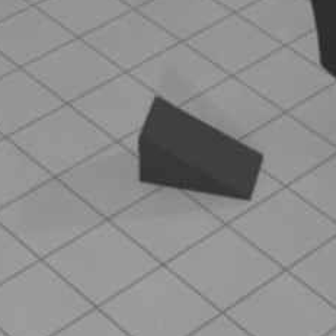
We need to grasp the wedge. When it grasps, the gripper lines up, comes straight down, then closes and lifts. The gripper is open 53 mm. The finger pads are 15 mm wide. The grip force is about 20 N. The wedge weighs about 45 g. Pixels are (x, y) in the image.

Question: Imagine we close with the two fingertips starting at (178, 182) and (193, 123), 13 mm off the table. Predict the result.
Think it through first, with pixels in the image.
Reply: Way in: clear.
The fingers overlap it by 16 mm from their tips.
Width at the pads: 38 mm
Once gripped, the pads press on it head-on.
Weight: about 45 g
Center of mass: (186, 152), 1 mm horizontally from the middle of where it's gripped
The pads can hold that.
Answer: It's held firmly, and lifts cleanly.
